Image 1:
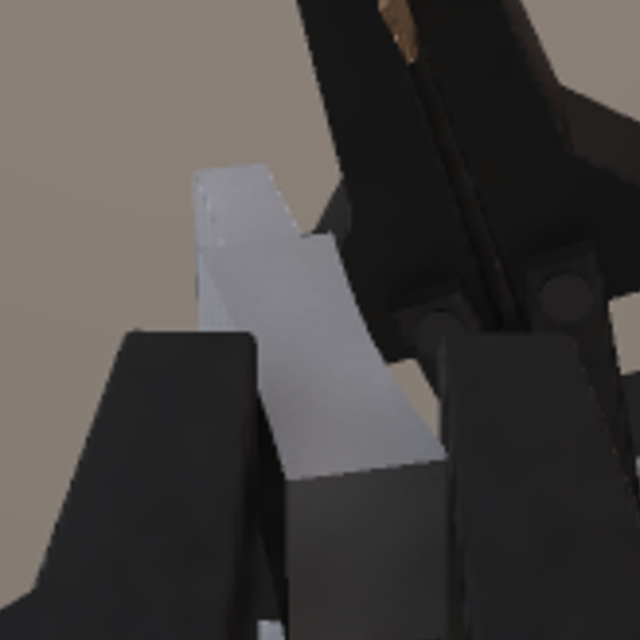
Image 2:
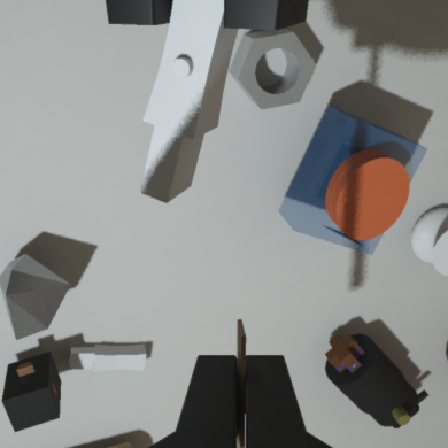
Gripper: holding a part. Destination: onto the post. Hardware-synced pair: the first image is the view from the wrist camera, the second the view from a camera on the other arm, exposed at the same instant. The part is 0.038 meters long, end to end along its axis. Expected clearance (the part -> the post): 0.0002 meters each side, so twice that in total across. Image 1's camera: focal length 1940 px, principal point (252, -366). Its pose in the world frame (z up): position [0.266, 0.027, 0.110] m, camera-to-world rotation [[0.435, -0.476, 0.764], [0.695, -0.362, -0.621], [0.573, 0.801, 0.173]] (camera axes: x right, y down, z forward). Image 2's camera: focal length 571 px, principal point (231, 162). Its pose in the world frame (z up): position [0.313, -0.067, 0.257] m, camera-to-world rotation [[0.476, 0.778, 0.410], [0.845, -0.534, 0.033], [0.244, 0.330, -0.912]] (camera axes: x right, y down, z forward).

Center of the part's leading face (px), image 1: (230, 230)
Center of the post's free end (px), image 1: (398, 36)
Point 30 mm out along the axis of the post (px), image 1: (411, 213)
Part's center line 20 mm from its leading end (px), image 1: (293, 377)
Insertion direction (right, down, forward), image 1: [0.04, -0.21, 0.98]
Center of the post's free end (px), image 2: (241, 327)
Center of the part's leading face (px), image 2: (166, 189)
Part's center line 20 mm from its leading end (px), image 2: (192, 77)
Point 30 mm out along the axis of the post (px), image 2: (243, 172)
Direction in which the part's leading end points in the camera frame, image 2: [-0.25, 0.91, 0.34]
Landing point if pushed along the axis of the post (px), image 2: (170, 323)
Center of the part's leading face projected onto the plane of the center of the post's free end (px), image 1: (247, 73)

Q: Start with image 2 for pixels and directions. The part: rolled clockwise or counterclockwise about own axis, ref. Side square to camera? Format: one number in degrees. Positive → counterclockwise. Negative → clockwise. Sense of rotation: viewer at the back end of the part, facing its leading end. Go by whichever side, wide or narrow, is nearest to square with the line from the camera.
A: -21

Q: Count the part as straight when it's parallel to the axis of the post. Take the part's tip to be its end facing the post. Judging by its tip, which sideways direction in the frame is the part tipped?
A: Left

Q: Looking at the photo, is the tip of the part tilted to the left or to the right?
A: To the left.

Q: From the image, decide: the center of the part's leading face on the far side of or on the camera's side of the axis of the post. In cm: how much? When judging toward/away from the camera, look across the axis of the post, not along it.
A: 0.2 cm to the far side

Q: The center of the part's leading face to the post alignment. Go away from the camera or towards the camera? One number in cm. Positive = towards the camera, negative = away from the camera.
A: +0.2

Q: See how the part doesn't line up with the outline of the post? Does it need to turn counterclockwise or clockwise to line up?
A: counterclockwise

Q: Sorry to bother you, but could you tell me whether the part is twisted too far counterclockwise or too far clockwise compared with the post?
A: Clockwise

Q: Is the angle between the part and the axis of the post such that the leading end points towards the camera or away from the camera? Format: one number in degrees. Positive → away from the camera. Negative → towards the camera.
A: +3
